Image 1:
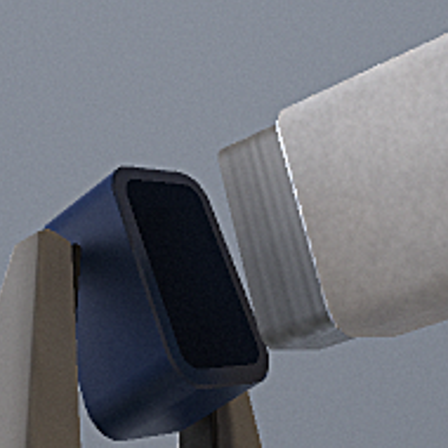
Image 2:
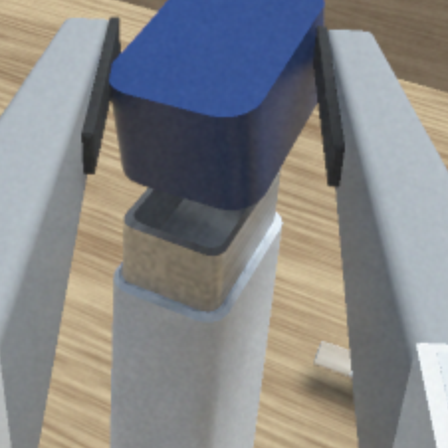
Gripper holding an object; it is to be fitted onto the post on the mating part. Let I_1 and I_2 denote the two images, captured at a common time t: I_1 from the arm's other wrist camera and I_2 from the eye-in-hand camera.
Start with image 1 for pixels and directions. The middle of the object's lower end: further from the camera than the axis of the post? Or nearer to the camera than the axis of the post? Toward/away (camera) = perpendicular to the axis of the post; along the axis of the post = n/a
nearer
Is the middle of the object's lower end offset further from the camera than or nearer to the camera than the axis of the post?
nearer
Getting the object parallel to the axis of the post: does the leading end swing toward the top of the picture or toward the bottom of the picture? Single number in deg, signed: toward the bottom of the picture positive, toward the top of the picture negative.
10
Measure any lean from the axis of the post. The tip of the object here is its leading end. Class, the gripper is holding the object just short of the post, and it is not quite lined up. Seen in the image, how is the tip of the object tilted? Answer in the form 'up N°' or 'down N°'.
up 10°
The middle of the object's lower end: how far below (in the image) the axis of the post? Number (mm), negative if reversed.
-0.9
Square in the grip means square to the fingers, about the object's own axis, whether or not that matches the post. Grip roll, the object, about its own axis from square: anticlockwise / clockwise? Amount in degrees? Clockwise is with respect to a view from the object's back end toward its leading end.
clockwise, 23°
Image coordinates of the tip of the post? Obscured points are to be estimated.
[271, 246]
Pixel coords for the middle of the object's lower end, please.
[191, 268]
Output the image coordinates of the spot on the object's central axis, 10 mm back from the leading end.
[132, 310]
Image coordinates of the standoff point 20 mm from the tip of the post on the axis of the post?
[133, 300]
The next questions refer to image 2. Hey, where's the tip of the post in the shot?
[206, 190]
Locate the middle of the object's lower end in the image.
[226, 125]
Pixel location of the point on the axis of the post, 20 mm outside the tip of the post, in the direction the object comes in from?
[217, 46]
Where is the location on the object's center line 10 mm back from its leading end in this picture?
[221, 56]
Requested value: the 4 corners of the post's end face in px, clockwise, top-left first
[195, 133], [285, 162], [219, 260], [117, 223]
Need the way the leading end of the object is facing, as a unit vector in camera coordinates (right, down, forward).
[0.07, 0.82, 0.57]
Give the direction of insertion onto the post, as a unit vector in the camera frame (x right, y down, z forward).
[-0.05, 0.88, 0.46]
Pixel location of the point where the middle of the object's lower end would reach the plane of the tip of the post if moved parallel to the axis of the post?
[220, 192]
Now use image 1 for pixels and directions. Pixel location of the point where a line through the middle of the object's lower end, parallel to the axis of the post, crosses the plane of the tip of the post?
[261, 241]
